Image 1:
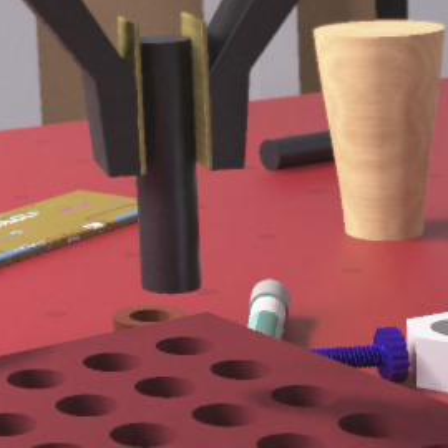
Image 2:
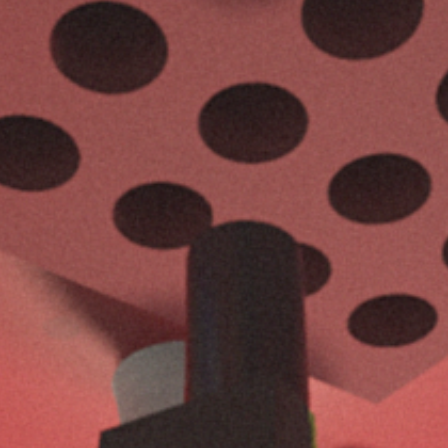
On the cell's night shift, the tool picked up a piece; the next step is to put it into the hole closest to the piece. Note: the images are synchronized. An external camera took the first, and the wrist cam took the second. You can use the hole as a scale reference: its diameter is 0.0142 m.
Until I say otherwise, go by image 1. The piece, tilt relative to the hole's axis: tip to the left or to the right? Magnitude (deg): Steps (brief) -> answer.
Tip at (171, 285)
50 mm back along its center line: (161, 68)
If it were straight, that would be at (161, 68)
The difference has a component of 0.0 px to the right
At about 4.62 px/mm, that's 0.0 / 4.62 = 0.0 mm
Its tail end leans asin(0.0 / 50) = 0° that way
So: 0°

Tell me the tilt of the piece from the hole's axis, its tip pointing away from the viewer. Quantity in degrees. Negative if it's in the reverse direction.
0

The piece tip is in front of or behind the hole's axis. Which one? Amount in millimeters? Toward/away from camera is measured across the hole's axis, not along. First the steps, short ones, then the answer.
Image 1: tip at (171, 285), hole at (165, 387)
Image 2: tip at (244, 258), hole at (253, 124)
Let g be the gap along the axis, d the offset away from image 1's camera, and s the offset to the right in image 1
s ≈ 2.2 mm
In image 1 it looks 22.5 mm out along the axis: 0.94 g + 0.34 d = 22.5
In image 2 it looks -1.4 mm across the axis (right is positive): -0.96 d - 0.29 s = -1.4
Solving: g = 23.6 mm, d = 0.8 mm
So: Behind, 0.8 mm

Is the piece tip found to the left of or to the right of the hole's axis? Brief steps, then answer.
Tip at (171, 285), hole at (165, 387)
Gap along the axis ≈ 23.7 mm
Pushed straight in, it lands at (175, 385)
Its miss has a component of 10.0 px to the right
Scale that way ≈ 4.51 px/mm
Offset = 10.0 / 4.51 = 2.2 mm
So: Right
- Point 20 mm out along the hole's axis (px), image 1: (161, 302)
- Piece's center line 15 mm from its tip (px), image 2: (246, 366)
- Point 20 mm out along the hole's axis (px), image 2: (256, 244)
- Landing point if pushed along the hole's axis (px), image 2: (241, 113)
